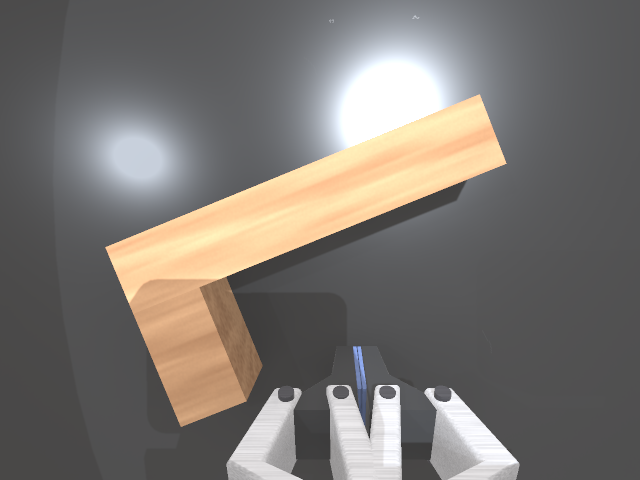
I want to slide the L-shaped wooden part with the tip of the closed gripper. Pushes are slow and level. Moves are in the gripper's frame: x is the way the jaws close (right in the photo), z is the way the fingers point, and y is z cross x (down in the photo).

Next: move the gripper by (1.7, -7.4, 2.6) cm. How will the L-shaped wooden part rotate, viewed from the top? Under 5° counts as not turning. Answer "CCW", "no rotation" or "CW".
CCW

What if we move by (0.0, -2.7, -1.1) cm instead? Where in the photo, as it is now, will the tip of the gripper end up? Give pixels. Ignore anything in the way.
(361, 319)

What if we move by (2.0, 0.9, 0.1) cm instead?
(411, 387)

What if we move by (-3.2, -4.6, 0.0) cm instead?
(253, 244)
